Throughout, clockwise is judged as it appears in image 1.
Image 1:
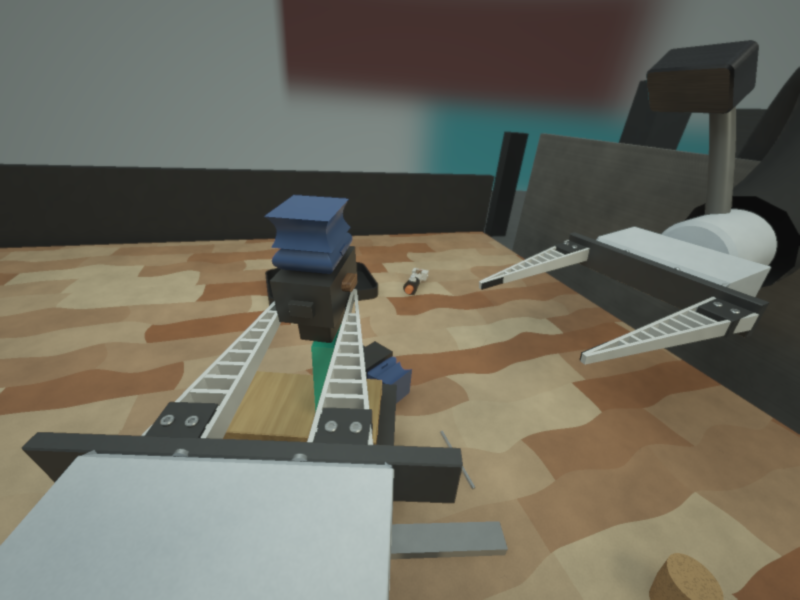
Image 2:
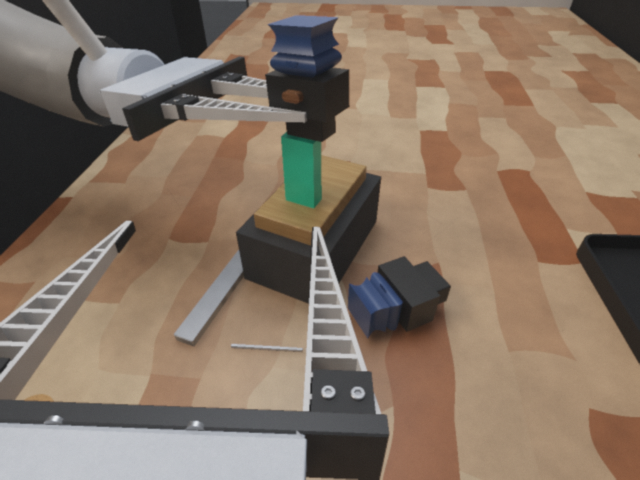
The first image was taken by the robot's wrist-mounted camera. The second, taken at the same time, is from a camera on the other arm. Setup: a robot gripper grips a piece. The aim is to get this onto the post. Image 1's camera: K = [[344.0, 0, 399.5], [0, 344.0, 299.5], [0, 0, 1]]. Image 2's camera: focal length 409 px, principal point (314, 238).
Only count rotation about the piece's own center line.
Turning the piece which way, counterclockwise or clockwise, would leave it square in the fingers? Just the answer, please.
counterclockwise
